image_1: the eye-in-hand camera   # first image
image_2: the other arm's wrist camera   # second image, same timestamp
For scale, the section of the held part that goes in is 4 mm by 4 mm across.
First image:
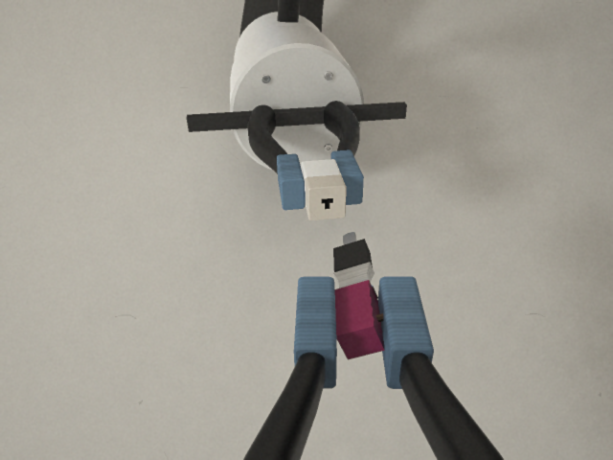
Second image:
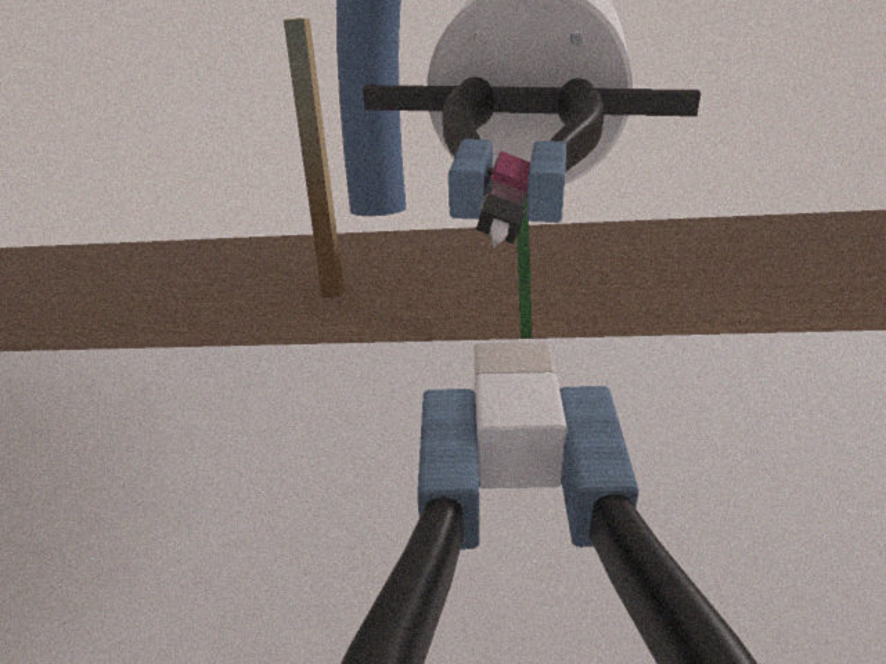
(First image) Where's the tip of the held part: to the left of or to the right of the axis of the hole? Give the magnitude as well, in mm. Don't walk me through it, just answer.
4.2 mm right
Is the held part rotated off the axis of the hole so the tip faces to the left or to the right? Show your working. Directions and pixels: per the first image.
Tip at (350,234)
30 mm back along its center line: (356,299)
If it were straight, that would be at (373,298)
The difference has a component of 16.4 px to the left
At about 3.8 px/mm, that's 16.4 / 3.8 = 4.3 mm
Its tail end leans asin(4.3 / 30) = 8° that way, so its tip points to the right
So: right
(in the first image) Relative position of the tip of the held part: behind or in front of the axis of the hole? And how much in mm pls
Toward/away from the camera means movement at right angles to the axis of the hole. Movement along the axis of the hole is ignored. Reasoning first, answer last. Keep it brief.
The first image: tip at (350,234), hole at (327,203)
The second image: tip at (495,243), hole at (511,371)
Let g be the gap along the axis, d the offset away from the first image's camera, and s the offset to the right in the first image
s ≈ 4.2 mm
In the first image it looks 11.4 mm out along the axis: 0.53 g + 0.85 d - 0.02 s = 11.4
In the second image it looks 29.9 mm out along the axis: 0.62 g - 0.72 d + 0.3 s = 29.9
Solving: g = 35.9 mm, d = -8.9 mm
So: 8.9 mm in front
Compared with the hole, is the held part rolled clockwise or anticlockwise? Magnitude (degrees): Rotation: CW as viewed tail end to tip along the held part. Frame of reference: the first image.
21° anticlockwise
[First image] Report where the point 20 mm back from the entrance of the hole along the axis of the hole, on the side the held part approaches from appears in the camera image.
(336,232)
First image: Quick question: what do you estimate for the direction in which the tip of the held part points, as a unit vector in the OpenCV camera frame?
[0.01, -0.55, 0.83]
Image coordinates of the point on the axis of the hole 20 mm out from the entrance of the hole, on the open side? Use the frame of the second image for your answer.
(505,315)
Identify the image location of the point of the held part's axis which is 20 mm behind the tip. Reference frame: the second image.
(502,207)
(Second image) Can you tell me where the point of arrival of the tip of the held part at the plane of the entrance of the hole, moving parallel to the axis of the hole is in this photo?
(504,331)
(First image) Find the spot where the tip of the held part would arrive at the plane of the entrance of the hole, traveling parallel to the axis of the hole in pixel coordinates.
(331,181)
